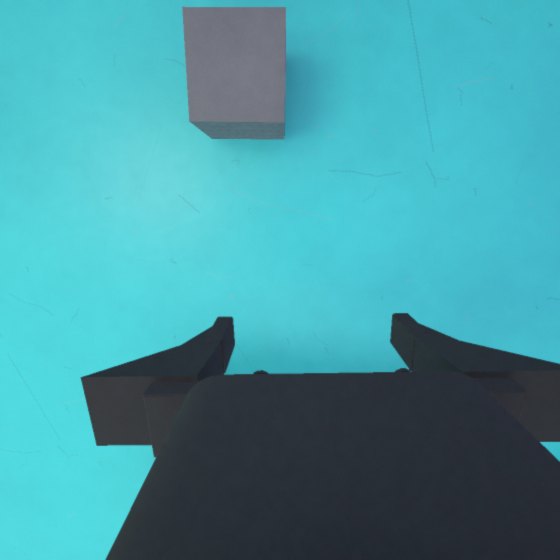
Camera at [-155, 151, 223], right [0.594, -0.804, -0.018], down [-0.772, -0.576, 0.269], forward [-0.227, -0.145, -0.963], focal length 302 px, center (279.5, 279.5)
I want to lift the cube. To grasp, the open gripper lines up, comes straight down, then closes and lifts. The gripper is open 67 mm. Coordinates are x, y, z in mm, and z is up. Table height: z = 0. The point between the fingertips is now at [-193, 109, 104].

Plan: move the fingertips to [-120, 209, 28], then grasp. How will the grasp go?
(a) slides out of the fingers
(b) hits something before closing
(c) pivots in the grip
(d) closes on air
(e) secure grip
e
